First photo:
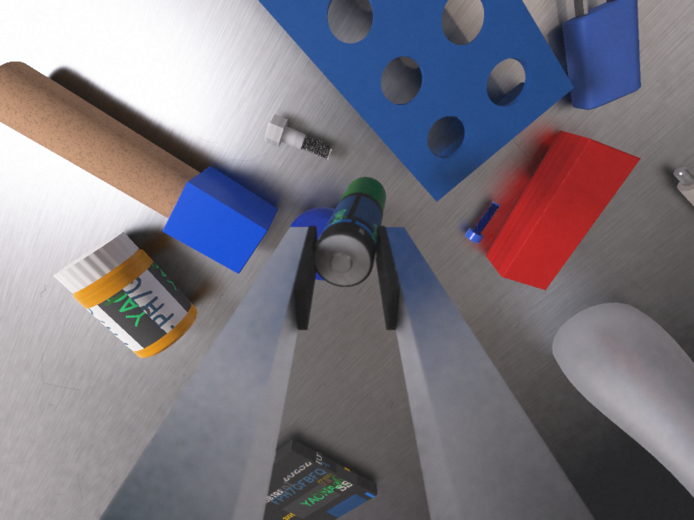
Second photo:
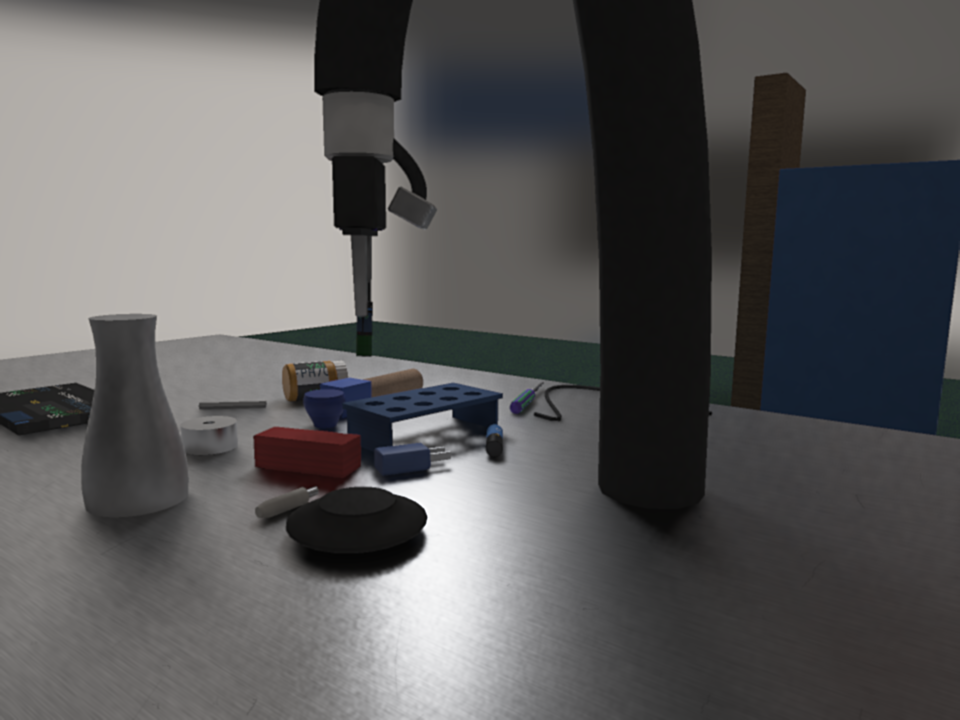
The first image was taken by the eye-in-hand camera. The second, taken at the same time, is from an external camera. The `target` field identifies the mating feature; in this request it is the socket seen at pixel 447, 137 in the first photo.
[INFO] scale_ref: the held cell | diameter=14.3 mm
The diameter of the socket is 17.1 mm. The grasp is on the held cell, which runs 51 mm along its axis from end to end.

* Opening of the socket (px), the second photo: (374, 403)
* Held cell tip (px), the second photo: (363, 356)
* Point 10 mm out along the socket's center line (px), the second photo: (374, 392)
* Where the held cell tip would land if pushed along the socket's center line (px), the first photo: (362, 171)
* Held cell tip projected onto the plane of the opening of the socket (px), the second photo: (364, 394)
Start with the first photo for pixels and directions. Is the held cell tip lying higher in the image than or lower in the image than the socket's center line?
Lower
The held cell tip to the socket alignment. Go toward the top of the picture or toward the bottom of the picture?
Up
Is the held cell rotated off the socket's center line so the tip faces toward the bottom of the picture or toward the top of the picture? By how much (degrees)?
Down, 1°
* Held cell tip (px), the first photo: (365, 196)
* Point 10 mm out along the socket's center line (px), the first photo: (454, 141)
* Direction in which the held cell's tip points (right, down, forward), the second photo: [-0.03, 1.00, 0.01]
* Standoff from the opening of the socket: 34.8 mm
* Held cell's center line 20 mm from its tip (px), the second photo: (364, 334)
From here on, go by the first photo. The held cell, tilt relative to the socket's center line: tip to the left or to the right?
Right
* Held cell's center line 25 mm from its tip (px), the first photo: (356, 221)
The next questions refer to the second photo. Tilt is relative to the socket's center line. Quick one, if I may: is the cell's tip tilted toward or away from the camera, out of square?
Toward
